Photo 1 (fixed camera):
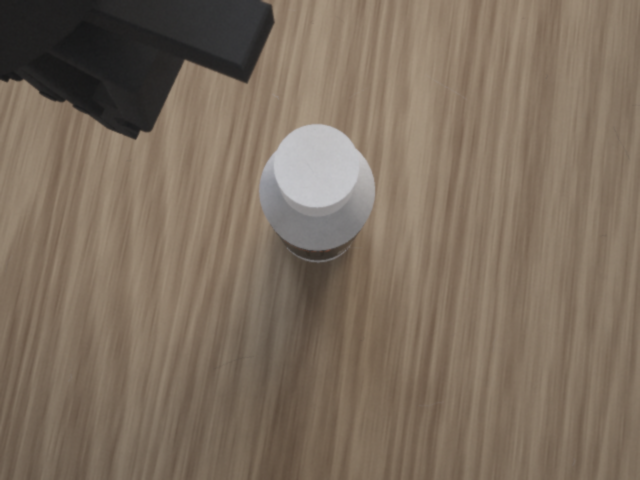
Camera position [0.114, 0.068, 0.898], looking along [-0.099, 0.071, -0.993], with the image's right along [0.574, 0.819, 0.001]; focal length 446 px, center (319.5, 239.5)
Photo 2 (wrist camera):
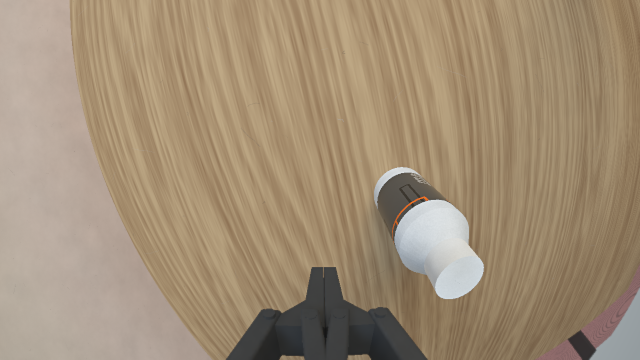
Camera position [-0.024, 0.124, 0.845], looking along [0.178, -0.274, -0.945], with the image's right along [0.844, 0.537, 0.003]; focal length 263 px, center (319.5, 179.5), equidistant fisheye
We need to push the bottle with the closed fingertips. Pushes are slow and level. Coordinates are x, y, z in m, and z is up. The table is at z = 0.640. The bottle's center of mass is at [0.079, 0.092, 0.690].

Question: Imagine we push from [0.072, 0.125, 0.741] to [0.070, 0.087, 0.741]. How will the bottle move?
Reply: It starts to tip over.
